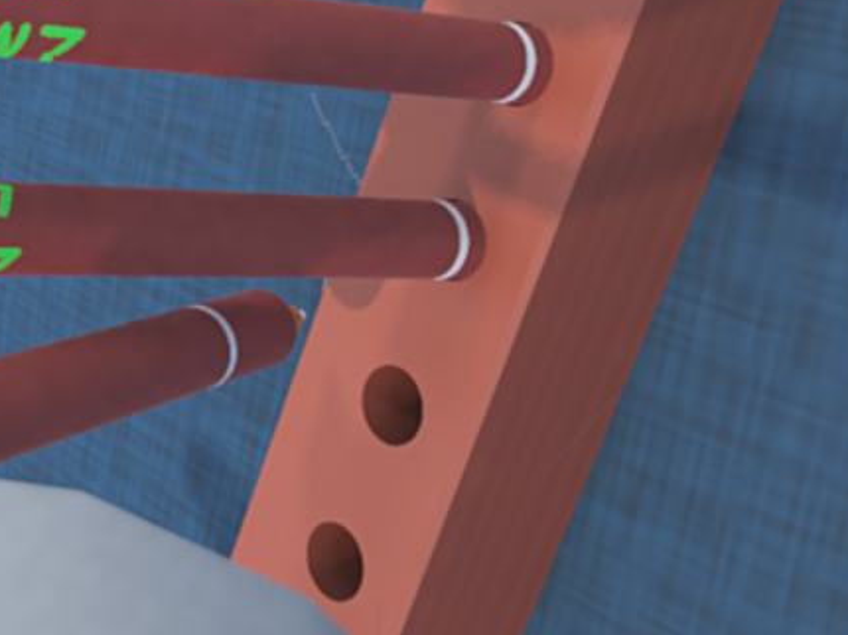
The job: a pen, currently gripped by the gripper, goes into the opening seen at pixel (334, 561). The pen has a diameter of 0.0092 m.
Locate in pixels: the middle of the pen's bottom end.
(301, 314)
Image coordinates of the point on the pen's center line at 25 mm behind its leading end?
(203, 345)
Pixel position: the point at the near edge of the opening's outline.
(363, 562)
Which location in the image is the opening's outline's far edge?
(306, 560)
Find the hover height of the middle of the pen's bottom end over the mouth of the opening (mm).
8.1
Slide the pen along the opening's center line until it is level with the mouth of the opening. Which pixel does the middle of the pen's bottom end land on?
(348, 314)
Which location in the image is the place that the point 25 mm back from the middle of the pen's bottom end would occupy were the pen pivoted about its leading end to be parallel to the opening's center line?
(145, 316)
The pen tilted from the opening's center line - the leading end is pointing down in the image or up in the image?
Up
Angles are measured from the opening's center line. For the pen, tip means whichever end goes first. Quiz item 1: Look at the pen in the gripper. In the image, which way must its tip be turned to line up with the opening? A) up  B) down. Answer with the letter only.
B
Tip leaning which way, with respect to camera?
Away from the camera.
